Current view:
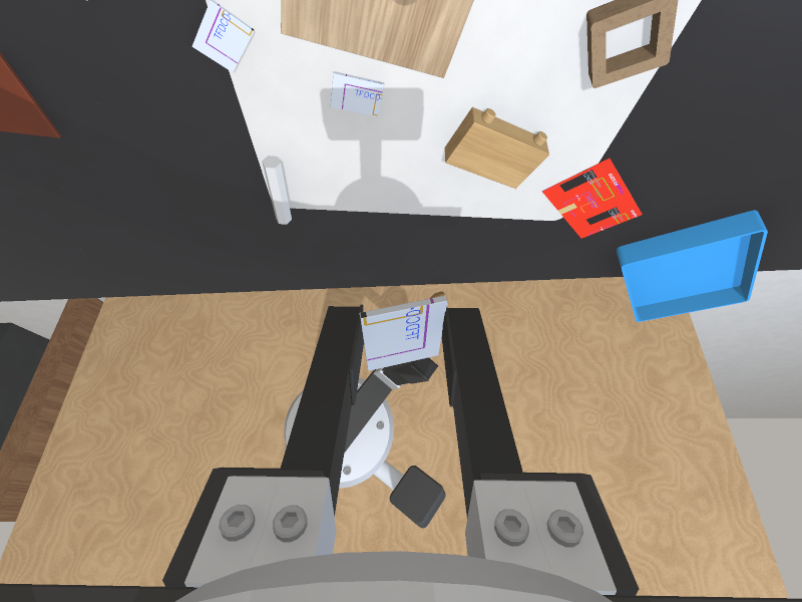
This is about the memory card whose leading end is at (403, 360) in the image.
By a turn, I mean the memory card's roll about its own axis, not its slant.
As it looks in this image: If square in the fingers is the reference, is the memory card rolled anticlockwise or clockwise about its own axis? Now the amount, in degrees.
15 deg anticlockwise

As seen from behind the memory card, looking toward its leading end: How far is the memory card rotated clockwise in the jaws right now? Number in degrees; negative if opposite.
-15

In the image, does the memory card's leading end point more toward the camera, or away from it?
away
